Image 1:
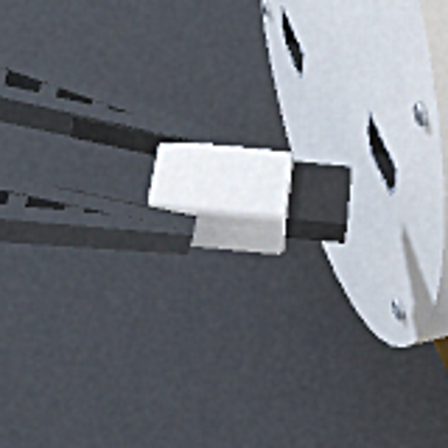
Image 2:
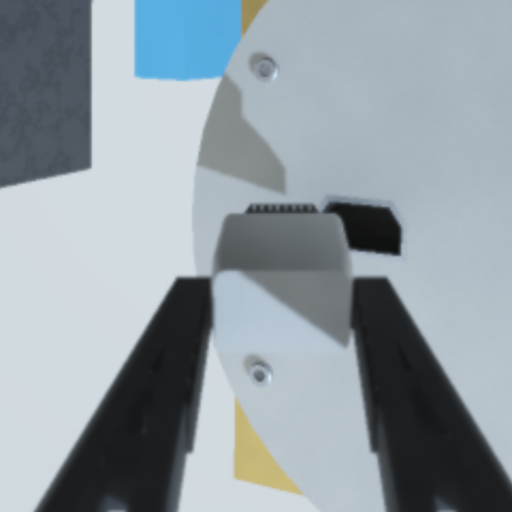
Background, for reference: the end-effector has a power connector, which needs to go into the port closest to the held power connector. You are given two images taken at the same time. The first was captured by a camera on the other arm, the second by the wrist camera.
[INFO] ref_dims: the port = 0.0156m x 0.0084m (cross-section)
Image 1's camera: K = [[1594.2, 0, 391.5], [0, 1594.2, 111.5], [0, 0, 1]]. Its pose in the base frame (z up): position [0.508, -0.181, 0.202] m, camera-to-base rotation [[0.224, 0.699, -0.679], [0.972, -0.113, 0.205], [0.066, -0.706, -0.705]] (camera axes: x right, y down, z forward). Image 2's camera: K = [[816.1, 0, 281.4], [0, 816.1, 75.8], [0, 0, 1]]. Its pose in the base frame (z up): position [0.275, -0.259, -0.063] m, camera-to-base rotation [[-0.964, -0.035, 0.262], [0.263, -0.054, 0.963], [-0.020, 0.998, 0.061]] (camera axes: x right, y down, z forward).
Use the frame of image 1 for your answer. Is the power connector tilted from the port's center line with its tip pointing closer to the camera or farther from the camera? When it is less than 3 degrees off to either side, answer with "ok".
closer
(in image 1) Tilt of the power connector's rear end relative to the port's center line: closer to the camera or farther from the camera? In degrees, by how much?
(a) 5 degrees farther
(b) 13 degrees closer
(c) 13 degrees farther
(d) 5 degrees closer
c
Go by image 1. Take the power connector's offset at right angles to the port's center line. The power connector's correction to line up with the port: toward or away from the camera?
Away
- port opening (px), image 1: x=381, y=156
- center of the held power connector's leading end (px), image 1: x=348, y=209
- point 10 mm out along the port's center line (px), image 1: x=333, y=166
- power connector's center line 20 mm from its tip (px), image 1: x=244, y=199
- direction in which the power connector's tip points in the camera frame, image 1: [0.99, 0.10, 0.04]
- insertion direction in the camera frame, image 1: [0.94, -0.19, 0.28]
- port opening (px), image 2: x=358, y=227
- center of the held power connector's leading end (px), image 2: x=281, y=227
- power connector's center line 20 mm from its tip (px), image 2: x=281, y=265
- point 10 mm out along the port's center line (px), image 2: x=341, y=241
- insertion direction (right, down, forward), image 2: [0.37, -0.05, 0.93]
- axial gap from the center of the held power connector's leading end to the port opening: 10.4 mm
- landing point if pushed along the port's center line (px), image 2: x=303, y=214
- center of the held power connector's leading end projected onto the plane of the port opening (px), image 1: x=398, y=197
